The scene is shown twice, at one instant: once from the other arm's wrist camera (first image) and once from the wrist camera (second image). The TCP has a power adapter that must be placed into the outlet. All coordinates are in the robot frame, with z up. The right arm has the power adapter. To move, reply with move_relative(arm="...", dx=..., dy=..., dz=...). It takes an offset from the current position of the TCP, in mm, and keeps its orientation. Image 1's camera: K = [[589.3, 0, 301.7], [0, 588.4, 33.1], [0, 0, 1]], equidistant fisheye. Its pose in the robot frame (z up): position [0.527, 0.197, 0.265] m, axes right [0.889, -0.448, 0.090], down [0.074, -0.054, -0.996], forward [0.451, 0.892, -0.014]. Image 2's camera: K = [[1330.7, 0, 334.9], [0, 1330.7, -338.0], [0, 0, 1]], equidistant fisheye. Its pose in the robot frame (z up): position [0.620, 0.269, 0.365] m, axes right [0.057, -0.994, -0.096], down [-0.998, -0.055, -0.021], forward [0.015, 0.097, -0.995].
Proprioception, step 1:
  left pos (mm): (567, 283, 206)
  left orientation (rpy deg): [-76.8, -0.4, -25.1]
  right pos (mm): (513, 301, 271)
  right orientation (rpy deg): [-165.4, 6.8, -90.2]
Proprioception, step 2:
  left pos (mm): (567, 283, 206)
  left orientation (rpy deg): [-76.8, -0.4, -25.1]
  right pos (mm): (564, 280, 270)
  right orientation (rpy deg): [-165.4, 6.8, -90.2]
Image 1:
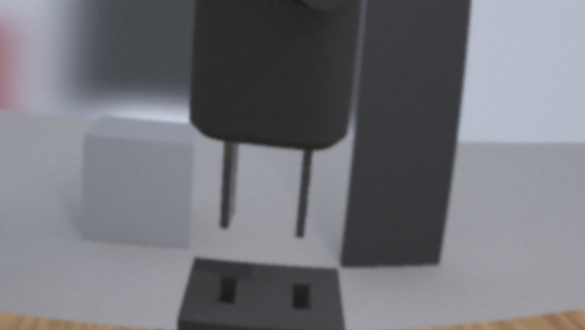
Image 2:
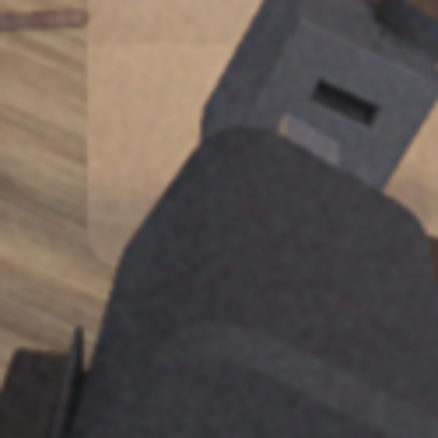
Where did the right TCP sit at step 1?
(513, 301, 271)
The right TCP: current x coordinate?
564
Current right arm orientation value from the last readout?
[-165.4, 6.8, -90.2]
